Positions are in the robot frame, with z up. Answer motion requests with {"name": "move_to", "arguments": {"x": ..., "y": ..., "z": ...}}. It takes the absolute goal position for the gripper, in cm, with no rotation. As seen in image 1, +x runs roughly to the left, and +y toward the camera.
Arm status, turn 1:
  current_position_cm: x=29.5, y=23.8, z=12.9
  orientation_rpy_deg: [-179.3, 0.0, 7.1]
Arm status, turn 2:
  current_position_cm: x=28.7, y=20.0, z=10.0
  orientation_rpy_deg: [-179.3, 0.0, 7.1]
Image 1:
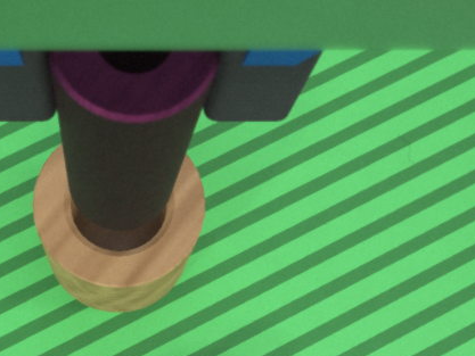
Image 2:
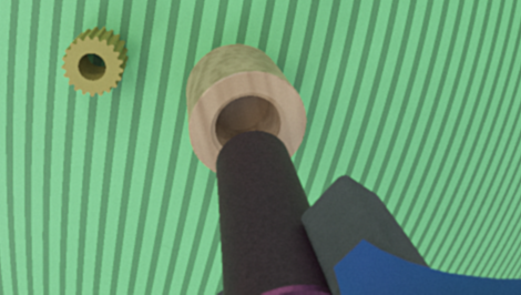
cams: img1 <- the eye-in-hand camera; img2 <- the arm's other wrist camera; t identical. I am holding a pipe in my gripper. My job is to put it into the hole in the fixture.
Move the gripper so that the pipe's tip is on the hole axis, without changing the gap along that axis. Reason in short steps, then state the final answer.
Now at x=28.7, y=20.0, z=10.0
Move by x=0.1, y=-0.4, z=0.0
x: 28.7 + 0.1 = 28.8
y: 20.0 - 0.4 = 19.6
z: 10.0 + 0.0 = 10.0
Final answer: {"name": "move_to", "arguments": {"x": 28.8, "y": 19.6, "z": 10.0}}
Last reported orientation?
[-179.3, 0.0, 7.1]
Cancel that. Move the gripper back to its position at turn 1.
{"name": "move_to", "arguments": {"x": 29.5, "y": 23.8, "z": 12.9}}
